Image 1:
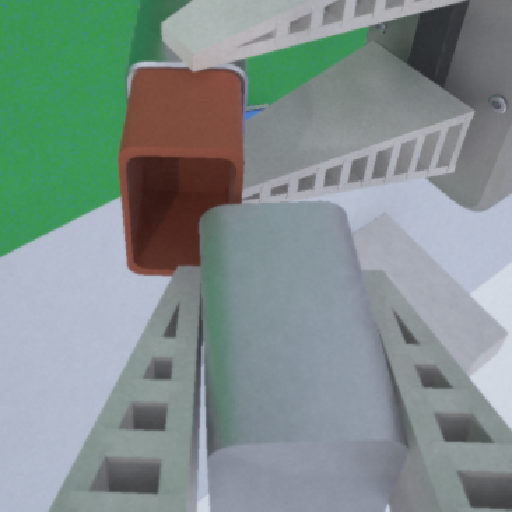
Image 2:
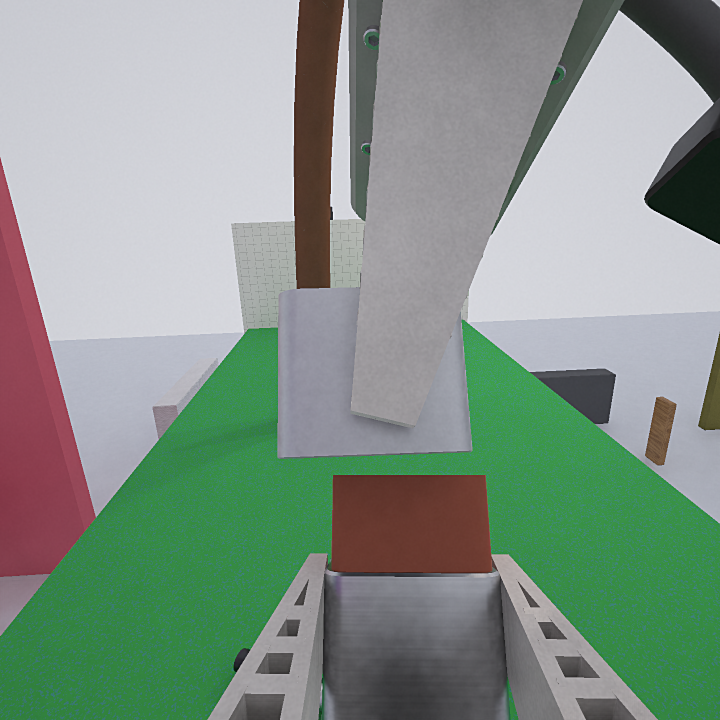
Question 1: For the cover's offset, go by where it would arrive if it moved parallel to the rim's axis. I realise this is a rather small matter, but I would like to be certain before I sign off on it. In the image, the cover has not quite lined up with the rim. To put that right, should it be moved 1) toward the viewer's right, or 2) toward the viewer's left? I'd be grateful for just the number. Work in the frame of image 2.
1
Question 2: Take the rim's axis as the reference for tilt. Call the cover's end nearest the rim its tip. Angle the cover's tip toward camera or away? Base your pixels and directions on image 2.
toward
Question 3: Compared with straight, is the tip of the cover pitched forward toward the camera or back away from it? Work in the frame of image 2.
The tip is pitched back away from the camera.
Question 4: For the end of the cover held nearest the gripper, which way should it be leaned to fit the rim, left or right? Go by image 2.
right
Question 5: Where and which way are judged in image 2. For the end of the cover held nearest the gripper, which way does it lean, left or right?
left
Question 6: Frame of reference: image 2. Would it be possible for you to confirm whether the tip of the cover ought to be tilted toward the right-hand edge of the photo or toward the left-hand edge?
It ought to be tilted toward the left-hand edge.
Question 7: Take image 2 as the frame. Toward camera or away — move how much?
16.2 mm away from the camera.
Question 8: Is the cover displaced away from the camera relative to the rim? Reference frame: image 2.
No
